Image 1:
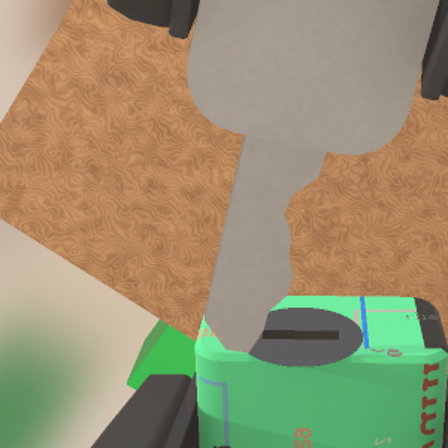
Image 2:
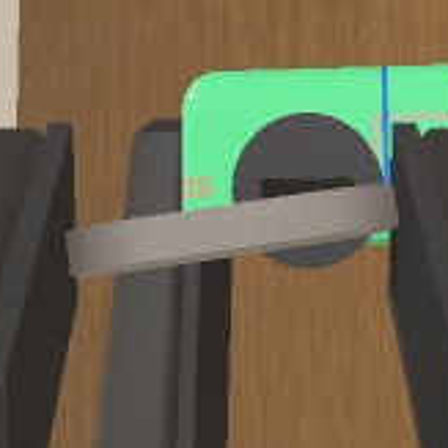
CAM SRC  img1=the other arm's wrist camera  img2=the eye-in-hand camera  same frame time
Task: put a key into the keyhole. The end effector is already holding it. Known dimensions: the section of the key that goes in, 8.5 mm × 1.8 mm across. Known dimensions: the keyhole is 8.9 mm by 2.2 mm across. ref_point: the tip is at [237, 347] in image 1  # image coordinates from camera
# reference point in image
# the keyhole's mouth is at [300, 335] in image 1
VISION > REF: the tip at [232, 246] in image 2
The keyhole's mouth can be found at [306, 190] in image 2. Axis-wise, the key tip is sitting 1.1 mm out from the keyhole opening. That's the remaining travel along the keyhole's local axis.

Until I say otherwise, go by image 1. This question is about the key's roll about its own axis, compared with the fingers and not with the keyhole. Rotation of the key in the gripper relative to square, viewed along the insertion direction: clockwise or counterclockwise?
Counterclockwise

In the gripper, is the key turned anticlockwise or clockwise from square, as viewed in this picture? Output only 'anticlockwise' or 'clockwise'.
anticlockwise

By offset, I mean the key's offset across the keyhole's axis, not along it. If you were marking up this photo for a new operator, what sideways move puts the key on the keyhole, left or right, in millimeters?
Right, 7 mm

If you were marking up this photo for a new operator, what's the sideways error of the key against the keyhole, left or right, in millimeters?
Left, 7 mm

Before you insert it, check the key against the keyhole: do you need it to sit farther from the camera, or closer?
Farther

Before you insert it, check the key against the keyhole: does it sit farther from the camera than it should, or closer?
Closer

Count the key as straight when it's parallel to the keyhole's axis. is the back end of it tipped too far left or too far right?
right

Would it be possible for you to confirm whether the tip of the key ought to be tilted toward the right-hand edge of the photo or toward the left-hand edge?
It ought to be tilted toward the right-hand edge.

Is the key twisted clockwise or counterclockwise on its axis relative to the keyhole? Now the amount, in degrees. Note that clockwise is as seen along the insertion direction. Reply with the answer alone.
counterclockwise, 8°

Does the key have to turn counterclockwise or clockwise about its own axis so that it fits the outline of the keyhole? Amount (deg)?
clockwise, 8°

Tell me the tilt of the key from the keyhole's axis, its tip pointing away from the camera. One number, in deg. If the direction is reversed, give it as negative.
-1
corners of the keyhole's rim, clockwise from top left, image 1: [263, 330], [338, 331], [339, 340], [262, 339]
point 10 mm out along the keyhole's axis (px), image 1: [300, 255]
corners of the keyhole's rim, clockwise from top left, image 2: [260, 178], [353, 177], [354, 201], [260, 202]
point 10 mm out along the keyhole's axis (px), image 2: [285, 187]
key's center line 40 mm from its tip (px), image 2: [232, 230]
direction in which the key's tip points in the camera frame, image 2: [0.02, 0.23, 0.97]
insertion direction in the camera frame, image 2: [0.25, 0.18, 0.95]
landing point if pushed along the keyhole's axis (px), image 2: [235, 246]
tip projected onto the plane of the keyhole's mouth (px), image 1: [237, 356]

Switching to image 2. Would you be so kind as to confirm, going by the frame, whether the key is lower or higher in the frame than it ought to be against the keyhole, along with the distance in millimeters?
Lower, 5 mm

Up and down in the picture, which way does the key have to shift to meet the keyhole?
Up

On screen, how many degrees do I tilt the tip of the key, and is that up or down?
2°, up

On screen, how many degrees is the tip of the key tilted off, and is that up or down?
2°, down

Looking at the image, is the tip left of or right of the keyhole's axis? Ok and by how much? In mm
left, 7 mm

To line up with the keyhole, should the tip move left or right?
right
